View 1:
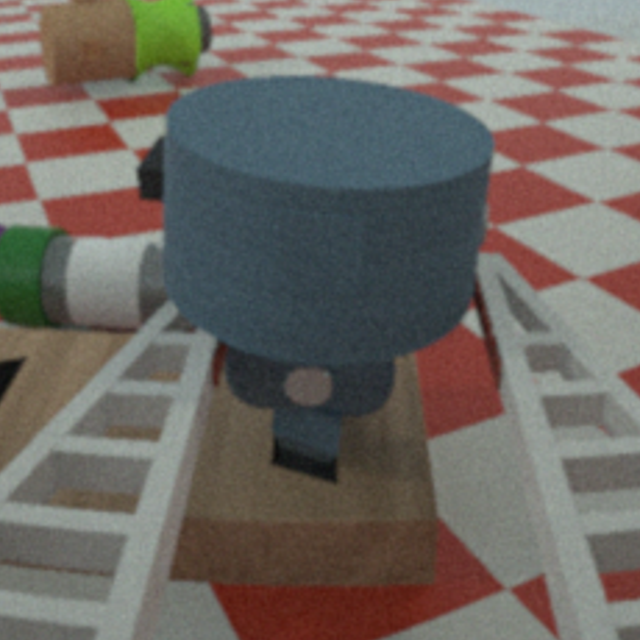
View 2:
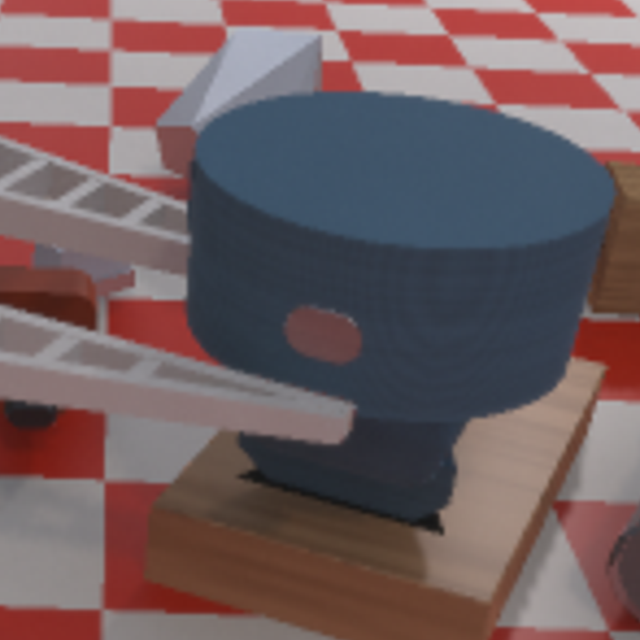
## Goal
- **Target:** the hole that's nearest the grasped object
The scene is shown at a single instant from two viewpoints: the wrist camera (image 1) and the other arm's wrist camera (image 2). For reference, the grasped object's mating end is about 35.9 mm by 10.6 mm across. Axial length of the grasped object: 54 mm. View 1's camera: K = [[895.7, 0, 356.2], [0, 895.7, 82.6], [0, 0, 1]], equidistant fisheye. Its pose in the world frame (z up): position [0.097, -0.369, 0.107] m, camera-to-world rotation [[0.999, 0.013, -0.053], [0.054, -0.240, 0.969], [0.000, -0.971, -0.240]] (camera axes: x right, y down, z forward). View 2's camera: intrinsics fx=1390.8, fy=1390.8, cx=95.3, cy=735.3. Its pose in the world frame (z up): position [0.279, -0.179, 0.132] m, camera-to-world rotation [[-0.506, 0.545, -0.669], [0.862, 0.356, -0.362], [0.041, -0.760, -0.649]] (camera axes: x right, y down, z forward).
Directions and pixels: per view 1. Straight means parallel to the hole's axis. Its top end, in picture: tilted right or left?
right

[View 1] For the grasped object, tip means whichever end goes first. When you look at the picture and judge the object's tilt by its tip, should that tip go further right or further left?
The tip should go further right.

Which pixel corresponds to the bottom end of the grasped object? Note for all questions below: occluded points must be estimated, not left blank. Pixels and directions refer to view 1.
[306, 417]

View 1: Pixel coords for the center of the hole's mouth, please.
[306, 419]

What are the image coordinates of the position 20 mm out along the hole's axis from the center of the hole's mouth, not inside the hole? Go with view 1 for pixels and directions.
[303, 321]

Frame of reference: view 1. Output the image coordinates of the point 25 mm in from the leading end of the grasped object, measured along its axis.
[316, 291]

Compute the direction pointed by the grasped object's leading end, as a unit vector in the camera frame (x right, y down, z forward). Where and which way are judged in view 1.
[-0.09, 0.97, 0.23]

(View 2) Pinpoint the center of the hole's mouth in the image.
[347, 490]

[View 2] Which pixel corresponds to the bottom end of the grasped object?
[347, 487]

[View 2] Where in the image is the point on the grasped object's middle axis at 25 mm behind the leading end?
[369, 351]

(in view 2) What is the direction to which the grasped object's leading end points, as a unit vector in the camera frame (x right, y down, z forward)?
[-0.01, 0.70, 0.71]

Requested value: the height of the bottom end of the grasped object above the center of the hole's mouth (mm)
1

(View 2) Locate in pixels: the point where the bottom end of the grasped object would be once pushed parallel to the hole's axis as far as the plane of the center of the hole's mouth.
[346, 490]

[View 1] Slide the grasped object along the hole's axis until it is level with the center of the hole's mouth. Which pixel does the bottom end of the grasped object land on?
[306, 420]

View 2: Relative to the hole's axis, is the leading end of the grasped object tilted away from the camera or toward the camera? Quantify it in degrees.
5.0 deg away

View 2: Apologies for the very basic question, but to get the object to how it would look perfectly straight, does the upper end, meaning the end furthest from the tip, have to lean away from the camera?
Yes

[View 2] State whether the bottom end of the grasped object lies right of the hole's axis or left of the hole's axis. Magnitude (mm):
0 mm

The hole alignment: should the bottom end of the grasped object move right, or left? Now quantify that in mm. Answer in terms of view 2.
0 mm
